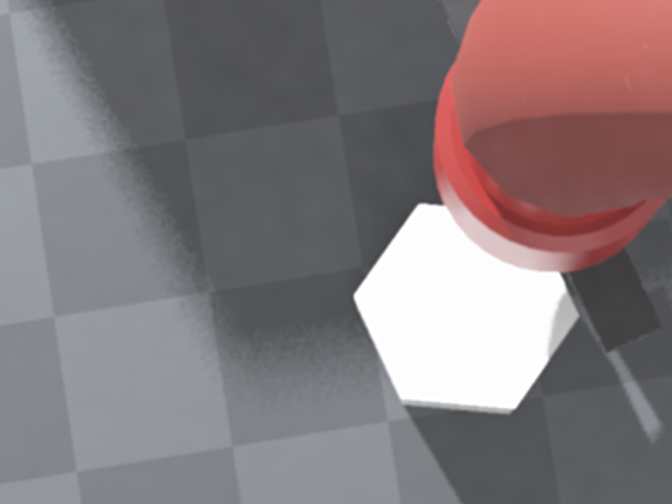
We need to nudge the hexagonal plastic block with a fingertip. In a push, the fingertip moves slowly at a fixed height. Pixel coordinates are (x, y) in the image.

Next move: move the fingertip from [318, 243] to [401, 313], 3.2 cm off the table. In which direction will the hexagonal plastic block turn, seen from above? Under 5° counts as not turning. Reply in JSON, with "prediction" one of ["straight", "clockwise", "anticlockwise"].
{"prediction": "anticlockwise"}
